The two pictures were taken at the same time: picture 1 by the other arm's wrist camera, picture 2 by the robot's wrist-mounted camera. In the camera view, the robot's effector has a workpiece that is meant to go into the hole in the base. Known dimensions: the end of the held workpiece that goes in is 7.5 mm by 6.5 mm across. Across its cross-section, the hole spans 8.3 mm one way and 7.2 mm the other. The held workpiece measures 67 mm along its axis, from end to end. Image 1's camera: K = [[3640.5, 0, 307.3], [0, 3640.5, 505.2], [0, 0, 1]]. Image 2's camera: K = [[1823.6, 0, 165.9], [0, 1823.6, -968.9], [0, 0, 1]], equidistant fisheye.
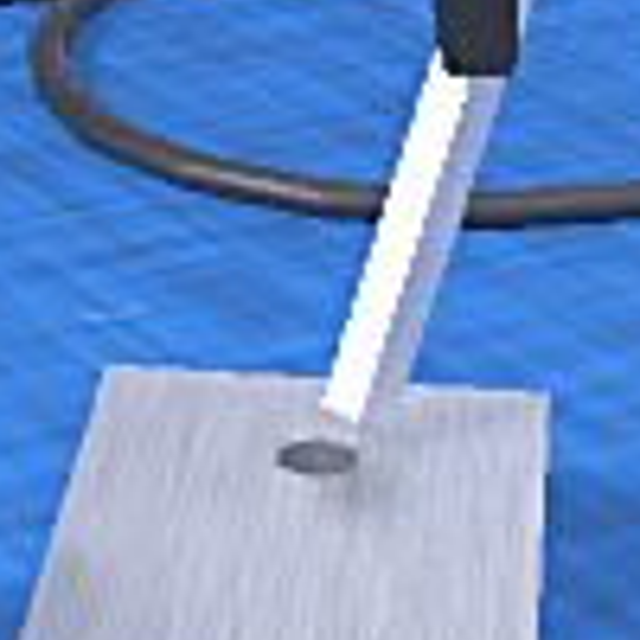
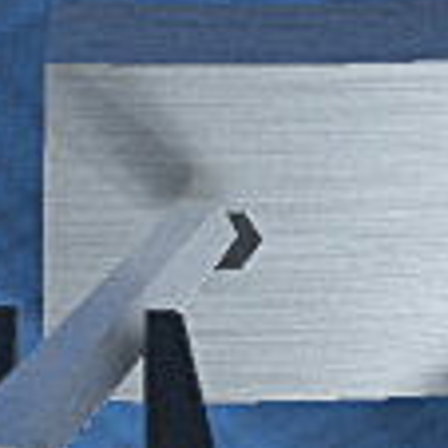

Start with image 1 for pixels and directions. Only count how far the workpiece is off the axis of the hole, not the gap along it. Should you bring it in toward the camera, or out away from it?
In toward the camera
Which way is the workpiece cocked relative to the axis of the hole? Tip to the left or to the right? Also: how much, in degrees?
Left, 15°
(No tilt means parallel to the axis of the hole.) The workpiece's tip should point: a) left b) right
b
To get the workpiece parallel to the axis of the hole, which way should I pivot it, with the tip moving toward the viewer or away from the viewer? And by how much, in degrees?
Away, 15°
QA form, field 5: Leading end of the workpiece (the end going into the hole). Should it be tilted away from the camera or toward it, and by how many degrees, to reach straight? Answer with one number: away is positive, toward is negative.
15°
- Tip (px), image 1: (356, 418)
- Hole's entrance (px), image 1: (317, 457)
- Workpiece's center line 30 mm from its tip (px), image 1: (459, 100)
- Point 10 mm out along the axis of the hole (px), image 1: (321, 356)
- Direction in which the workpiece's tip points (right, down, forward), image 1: [-0.30, 0.93, 0.19]
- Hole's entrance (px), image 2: (221, 240)
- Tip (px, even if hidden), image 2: (200, 230)
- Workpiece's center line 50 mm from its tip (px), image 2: (43, 406)
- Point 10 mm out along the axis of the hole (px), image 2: (225, 293)
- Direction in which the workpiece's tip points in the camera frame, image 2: [0.24, 0.35, 0.91]
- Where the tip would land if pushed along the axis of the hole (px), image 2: (199, 214)
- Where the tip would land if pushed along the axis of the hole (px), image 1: (354, 449)
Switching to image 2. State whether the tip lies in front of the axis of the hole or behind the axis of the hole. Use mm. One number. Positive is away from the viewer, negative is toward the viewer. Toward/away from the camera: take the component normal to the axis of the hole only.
-3
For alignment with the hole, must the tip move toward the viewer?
No
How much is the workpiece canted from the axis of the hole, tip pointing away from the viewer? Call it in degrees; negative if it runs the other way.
16
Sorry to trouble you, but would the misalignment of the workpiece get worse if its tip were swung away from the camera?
Yes
